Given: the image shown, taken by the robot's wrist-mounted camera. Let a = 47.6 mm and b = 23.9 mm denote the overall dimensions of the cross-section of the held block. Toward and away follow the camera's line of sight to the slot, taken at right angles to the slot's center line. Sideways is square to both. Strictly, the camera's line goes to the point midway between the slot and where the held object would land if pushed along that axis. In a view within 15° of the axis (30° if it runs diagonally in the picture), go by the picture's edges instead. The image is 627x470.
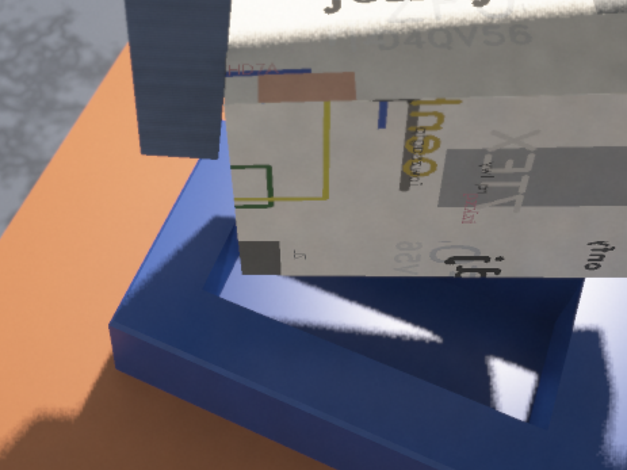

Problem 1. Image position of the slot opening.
x=391, y=282
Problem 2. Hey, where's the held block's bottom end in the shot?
x=421, y=201
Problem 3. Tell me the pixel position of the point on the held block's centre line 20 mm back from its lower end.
x=435, y=101
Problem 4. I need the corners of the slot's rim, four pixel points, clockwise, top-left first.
x=264, y=163, x=586, y=276, x=547, y=430, x=201, y=289
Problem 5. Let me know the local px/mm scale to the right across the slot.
7.3
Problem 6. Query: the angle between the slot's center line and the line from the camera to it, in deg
30.3
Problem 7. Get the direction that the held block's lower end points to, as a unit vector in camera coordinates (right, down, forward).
[0.17, 0.65, 0.74]
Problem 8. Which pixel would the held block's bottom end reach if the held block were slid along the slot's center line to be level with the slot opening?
x=403, y=253
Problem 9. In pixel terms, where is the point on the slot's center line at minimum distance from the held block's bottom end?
x=408, y=231
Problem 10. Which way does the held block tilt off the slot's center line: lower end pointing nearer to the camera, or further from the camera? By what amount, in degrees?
1.3° nearer
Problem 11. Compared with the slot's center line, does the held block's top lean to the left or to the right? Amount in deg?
6.1° left
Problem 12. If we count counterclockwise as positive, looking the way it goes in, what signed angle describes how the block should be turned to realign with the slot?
-21.2°
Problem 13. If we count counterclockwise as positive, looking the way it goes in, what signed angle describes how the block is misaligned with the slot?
21.2°
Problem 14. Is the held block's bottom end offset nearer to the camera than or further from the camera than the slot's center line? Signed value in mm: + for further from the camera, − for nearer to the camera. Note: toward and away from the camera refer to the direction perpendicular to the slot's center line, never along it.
5.4
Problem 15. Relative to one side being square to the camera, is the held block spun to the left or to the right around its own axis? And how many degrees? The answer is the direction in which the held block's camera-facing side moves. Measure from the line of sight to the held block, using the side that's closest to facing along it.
11.5° right
